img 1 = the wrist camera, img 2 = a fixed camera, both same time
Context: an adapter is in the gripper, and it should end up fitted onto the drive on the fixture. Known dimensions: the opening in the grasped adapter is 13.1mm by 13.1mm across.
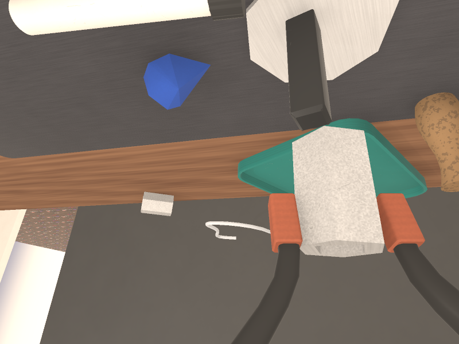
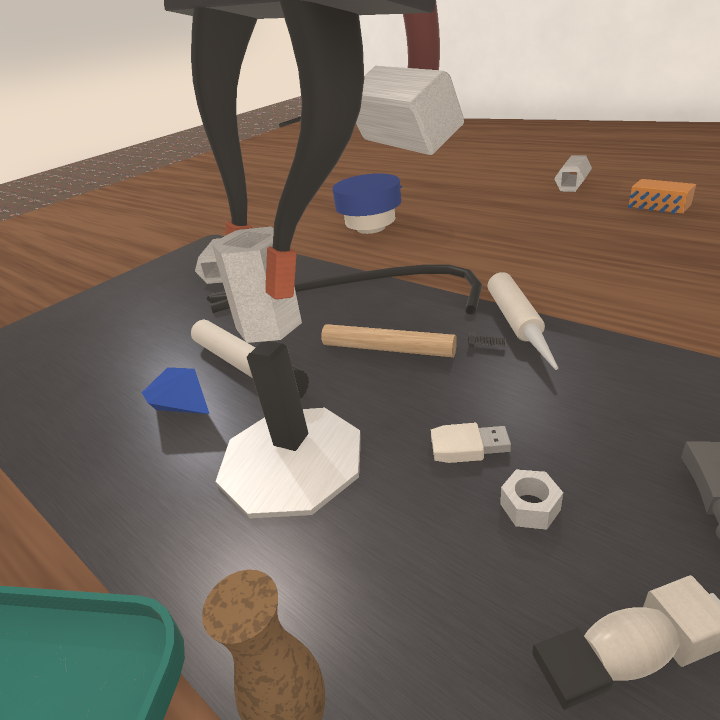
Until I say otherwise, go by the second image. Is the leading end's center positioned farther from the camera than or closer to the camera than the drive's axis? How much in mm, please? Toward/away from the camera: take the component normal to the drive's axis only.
4 mm closer
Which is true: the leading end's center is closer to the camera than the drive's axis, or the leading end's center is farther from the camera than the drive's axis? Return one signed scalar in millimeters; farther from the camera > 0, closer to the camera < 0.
-4
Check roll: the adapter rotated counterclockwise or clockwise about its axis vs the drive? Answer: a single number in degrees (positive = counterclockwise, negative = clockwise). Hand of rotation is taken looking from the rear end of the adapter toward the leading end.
-7
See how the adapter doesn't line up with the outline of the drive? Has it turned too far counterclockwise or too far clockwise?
clockwise
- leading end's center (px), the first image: [328, 145]
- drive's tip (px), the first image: [311, 121]
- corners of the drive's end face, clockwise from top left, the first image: [293, 117], [322, 109], [329, 124], [302, 131]
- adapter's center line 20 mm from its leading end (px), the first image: [334, 199]
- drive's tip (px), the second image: [265, 348]
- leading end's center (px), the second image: [268, 326]
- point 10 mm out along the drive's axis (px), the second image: [260, 327]
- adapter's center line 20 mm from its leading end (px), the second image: [257, 280]
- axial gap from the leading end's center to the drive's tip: 12 mm
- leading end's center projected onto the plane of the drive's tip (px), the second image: [275, 350]
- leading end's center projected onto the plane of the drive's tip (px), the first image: [325, 118]
